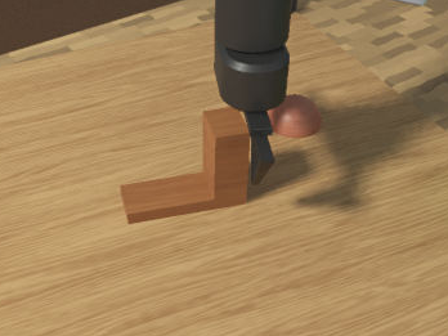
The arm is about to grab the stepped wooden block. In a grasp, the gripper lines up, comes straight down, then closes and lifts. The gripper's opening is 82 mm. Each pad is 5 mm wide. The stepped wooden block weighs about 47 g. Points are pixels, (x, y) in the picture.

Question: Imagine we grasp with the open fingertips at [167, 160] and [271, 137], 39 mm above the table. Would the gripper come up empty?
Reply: No.
